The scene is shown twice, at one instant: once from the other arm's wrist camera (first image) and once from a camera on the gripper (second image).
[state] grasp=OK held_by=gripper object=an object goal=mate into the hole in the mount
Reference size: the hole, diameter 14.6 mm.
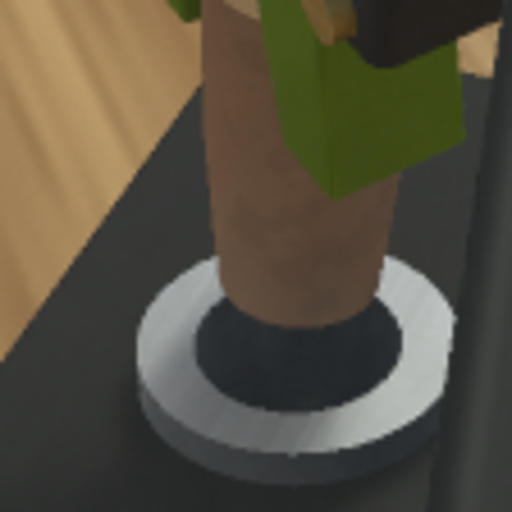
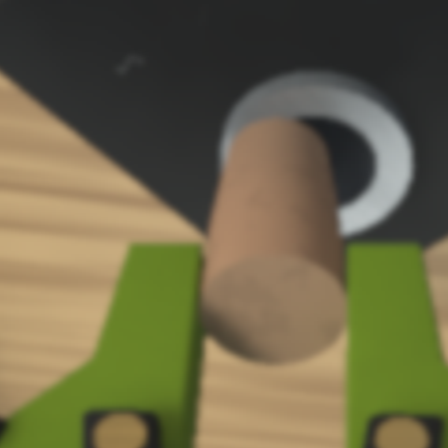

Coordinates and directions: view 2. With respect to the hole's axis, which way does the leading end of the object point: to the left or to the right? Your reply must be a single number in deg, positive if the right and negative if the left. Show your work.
Leading end at (277, 159)
20 mm back along its center line: (275, 272)
If it were straight, that would be at (268, 279)
The difference has a component of 6.4 px to the right
At about 9.59 px/mm, that's 6.4 / 9.59 = 0.7 mm
Its back end leans asin(0.7 / 20) = 2° that way, so its leading end points to the left
=> -2
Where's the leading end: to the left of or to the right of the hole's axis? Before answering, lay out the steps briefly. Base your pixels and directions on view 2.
Leading end at (277, 159), hole at (316, 165)
Gap along the axis ≈ 2.0 mm
Pushed straight in, it lands at (278, 149)
Its miss has a component of 38.5 px to the left
Scale that way ≈ 8.53 px/mm
Offset = 38.5 / 8.53 = 4.5 mm
=> Left
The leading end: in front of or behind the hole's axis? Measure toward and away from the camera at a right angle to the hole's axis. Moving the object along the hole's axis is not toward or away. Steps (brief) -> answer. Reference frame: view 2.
View 2: leading end at (277, 159), hole at (316, 165)
View 1: leading end at (299, 273), hole at (298, 342)
Let g be the gap along the axis, d the offset away from view 2's camera, and s the offset to the right in view 2
s ≈ -4.5 mm
In view 2 it looks -0.5 mm out along the axis: 0.62 g + 0.78 d + 0.02 s = -0.5
In view 1 it looks 4.7 mm out along the axis: 0.77 g - 0.23 d - 0.59 s = 4.7
Solving: g = 2.0 mm, d = -2.1 mm
=> In front
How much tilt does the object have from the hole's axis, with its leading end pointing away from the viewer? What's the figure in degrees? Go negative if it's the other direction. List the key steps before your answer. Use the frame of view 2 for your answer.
If it were straight, the object would be seen about 38° from end-on
It's seen about 36° from end-on
Its back end leans 38 - 36 = 2° toward the viewer, so its leading end points away from the viewer
=> 2
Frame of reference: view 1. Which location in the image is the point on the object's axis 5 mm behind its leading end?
(301, 216)
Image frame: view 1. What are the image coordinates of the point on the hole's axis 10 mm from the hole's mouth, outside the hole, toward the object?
(294, 225)
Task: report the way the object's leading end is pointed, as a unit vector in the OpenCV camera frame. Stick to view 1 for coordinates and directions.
[-0.03, 0.91, 0.42]
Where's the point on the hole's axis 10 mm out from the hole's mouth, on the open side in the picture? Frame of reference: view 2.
(313, 221)
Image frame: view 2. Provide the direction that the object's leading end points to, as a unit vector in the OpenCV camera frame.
[-0.02, -0.69, 0.73]
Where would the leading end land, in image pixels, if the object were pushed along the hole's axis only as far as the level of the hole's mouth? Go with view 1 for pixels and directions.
(300, 295)
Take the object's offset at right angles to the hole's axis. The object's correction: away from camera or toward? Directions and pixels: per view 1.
Toward the camera.
